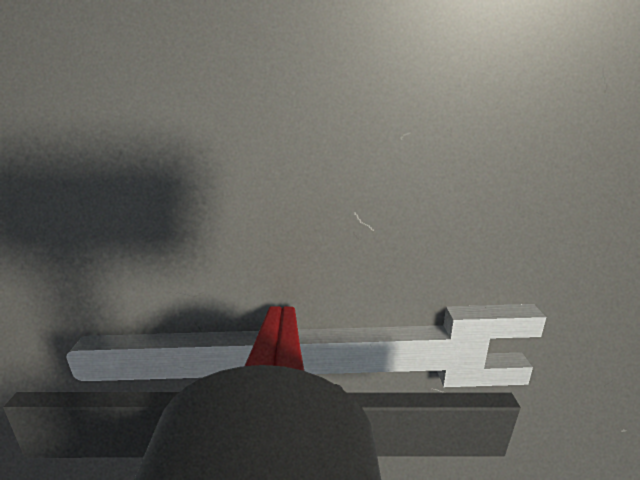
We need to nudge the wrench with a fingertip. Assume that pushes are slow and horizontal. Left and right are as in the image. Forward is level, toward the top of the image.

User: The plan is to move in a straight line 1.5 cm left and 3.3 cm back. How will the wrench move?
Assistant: It slides, and turns counterclockwise by about 15° (seen from above).

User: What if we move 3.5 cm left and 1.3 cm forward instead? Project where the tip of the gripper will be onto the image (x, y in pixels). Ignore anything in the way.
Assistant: (188, 285)

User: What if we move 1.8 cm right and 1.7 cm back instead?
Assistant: (327, 344)
